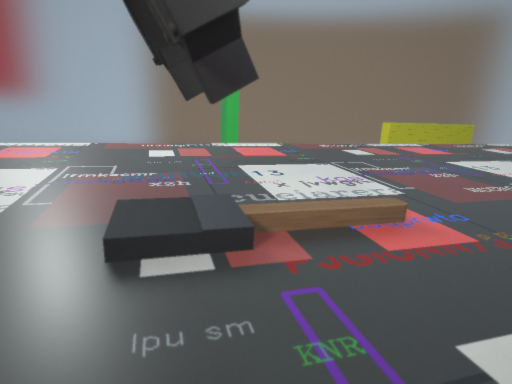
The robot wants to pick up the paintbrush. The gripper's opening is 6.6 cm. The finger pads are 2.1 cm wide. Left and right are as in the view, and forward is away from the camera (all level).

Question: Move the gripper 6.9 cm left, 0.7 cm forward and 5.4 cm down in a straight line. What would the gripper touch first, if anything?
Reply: Nothing
